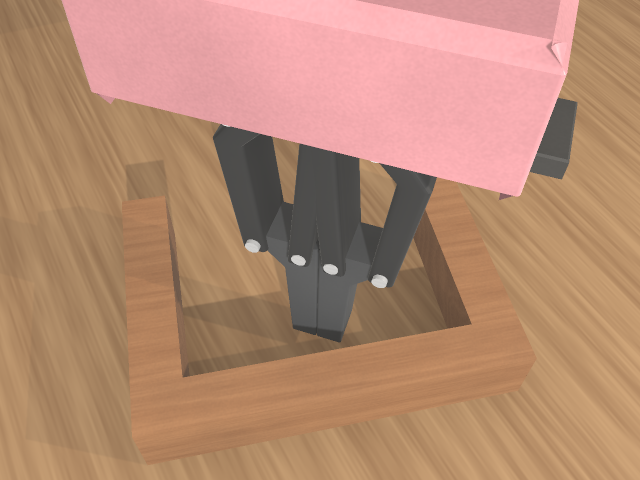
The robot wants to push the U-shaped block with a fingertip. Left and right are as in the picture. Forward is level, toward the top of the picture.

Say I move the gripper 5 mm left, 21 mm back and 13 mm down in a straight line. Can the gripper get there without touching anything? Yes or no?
No
